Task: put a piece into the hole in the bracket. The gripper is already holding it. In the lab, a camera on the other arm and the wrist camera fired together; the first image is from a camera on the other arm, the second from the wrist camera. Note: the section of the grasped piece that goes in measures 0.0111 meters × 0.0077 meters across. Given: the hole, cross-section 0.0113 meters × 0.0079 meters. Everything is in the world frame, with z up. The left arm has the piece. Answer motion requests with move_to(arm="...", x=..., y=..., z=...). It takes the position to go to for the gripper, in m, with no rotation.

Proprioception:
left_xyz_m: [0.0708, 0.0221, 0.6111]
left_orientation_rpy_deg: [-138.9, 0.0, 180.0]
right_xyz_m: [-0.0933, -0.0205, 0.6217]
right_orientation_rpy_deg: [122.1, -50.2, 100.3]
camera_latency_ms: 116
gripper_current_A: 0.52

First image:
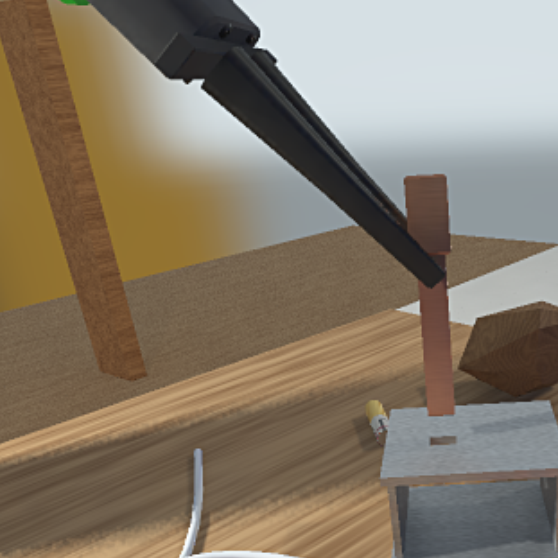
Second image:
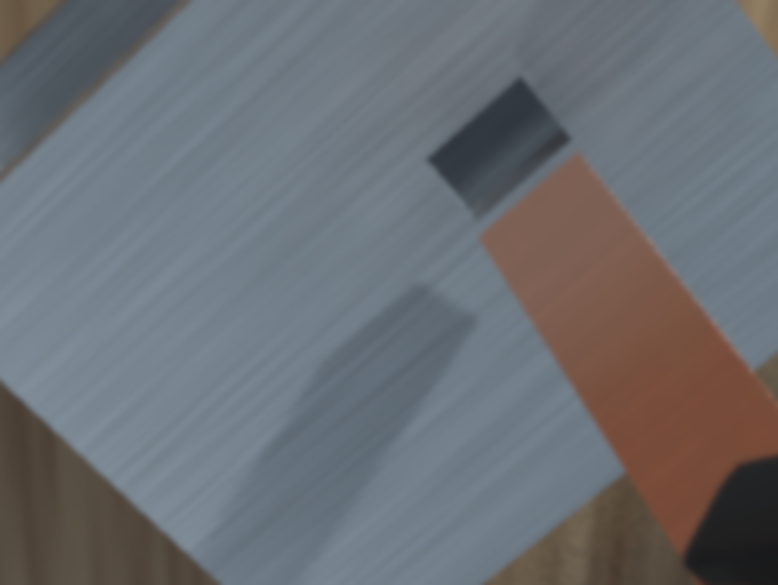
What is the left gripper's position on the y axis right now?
0.0221
